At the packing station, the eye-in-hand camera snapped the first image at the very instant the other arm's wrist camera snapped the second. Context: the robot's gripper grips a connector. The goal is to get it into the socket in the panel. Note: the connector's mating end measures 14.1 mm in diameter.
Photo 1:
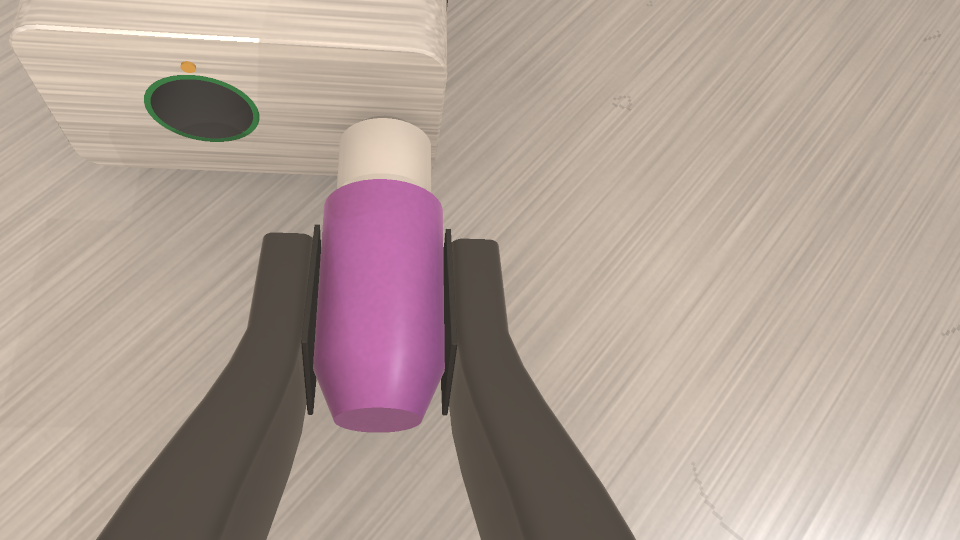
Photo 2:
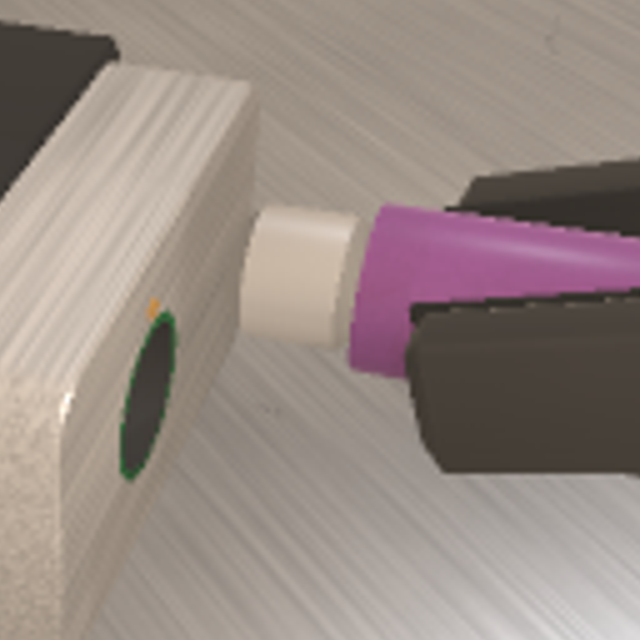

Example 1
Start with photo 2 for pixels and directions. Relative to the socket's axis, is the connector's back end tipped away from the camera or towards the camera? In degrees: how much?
1° towards

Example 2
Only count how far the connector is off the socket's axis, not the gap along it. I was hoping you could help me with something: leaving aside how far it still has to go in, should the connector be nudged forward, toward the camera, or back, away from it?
forward

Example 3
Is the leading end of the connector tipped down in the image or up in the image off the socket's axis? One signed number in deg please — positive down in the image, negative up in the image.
2

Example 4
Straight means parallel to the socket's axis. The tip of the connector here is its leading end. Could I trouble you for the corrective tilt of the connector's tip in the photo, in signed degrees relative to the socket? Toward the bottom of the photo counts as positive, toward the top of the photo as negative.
-2°

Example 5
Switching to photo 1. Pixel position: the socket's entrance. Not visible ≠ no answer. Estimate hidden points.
[202, 110]

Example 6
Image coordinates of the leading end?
[385, 135]

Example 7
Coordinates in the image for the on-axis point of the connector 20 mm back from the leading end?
[382, 247]

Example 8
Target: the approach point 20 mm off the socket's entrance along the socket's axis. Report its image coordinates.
[185, 228]

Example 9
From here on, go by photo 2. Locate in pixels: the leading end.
[238, 266]

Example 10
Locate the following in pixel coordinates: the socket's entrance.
[148, 396]

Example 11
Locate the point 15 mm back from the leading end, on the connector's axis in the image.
[378, 289]

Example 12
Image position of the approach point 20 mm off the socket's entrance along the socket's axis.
[361, 446]

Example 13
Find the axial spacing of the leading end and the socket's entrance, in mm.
1

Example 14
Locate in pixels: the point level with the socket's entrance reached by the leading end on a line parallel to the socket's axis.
[230, 264]

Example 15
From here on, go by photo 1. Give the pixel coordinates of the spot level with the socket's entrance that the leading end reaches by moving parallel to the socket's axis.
[386, 130]
